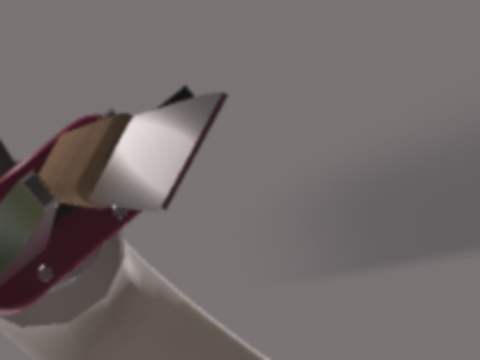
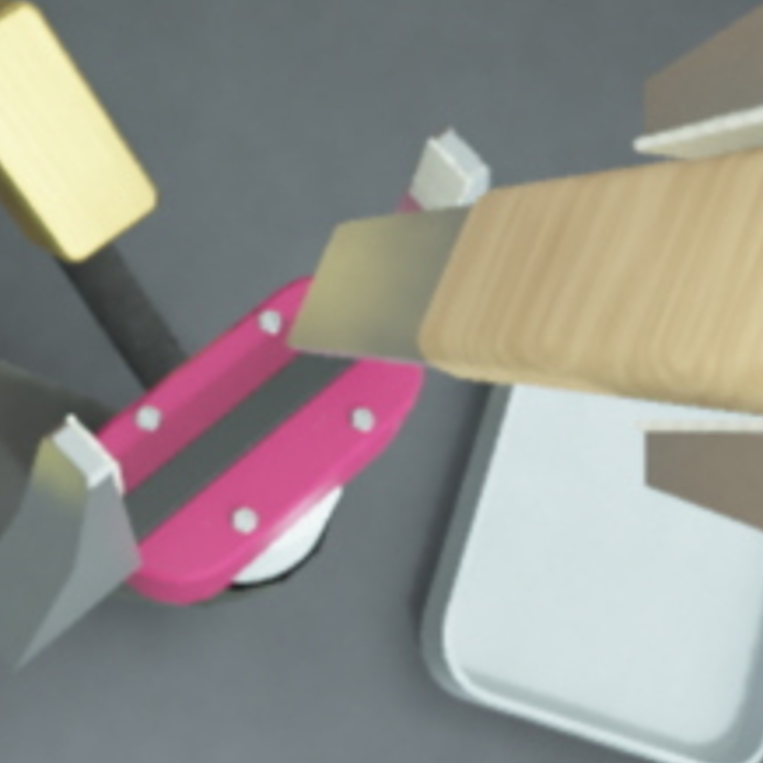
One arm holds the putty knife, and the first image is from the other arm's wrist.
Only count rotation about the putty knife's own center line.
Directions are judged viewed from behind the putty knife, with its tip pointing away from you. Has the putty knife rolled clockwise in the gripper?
Yes
